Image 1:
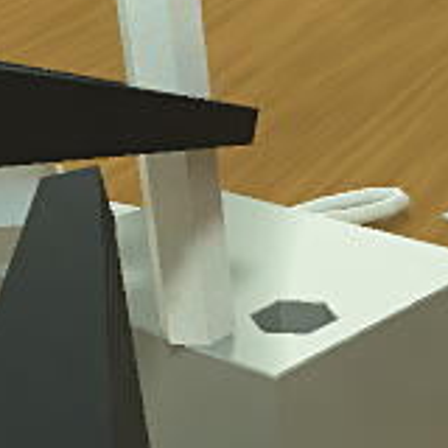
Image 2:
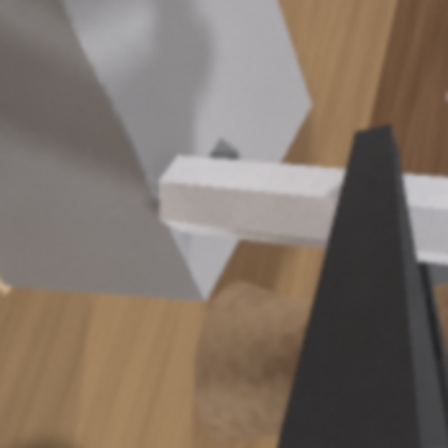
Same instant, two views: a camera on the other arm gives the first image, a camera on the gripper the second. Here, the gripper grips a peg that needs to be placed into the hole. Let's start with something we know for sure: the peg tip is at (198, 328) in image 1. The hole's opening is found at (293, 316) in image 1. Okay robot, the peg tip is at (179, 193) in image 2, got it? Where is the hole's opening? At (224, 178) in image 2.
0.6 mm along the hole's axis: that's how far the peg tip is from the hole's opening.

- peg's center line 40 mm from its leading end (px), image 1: (168, 85)
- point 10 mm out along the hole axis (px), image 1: (290, 257)
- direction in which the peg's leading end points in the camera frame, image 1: [0.16, 0.87, 0.47]
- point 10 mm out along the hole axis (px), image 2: (277, 178)
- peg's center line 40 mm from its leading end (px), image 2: (420, 218)
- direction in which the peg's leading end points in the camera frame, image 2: [-0.89, -0.07, 0.45]
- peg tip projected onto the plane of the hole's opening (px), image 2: (176, 193)
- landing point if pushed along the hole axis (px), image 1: (198, 332)
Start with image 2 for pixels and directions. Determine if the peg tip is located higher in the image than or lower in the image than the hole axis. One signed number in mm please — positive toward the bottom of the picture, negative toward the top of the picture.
2.7
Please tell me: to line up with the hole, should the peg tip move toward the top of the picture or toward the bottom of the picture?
up
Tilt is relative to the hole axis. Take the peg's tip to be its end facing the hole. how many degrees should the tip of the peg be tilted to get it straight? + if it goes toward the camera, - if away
+2.4°
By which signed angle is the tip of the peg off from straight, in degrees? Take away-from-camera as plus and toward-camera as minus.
+2.4°
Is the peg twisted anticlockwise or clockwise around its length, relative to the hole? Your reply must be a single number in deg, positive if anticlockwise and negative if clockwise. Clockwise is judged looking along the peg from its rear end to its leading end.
0.0
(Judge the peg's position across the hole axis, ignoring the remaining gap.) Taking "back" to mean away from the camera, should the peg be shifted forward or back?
back
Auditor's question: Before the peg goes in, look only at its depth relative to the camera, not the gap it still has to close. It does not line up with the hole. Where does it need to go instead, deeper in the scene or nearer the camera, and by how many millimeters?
Deeper in the scene, 15.0 mm
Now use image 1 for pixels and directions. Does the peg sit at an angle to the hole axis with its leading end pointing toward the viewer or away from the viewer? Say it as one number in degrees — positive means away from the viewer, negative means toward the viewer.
3.9
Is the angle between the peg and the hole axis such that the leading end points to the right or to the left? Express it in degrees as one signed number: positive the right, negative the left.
2.2
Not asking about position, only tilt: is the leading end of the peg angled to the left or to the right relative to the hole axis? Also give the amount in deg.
right, 2.2°
